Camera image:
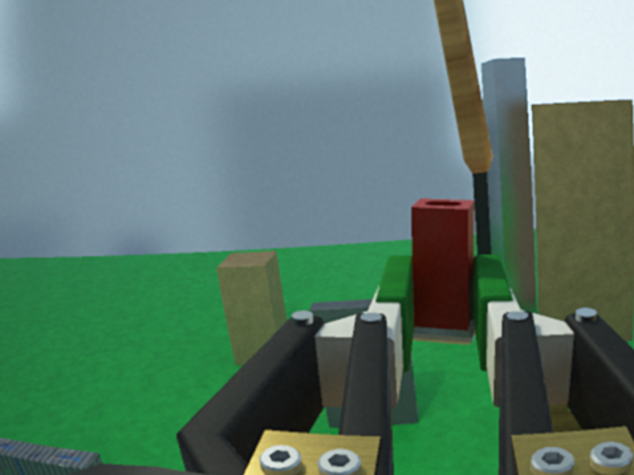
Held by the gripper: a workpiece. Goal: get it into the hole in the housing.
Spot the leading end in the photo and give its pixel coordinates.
[480, 171]
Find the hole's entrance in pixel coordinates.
[443, 203]
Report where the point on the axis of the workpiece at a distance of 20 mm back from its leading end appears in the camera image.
[468, 105]
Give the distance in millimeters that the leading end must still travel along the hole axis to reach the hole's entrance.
7 mm
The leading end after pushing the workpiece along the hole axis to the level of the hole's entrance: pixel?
[480, 196]
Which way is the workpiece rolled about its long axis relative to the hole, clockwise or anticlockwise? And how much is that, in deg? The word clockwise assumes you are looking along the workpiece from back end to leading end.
15 deg clockwise
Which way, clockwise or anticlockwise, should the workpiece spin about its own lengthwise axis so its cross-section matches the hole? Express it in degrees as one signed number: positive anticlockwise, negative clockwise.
15
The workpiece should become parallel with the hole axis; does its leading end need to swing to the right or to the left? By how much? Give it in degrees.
10 deg left
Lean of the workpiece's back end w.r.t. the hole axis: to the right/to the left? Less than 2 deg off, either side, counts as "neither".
Left
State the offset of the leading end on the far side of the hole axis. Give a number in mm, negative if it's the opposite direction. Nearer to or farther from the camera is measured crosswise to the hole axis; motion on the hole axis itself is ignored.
10
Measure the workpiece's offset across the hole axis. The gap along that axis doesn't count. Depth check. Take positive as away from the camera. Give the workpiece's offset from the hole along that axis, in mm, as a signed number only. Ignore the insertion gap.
+10
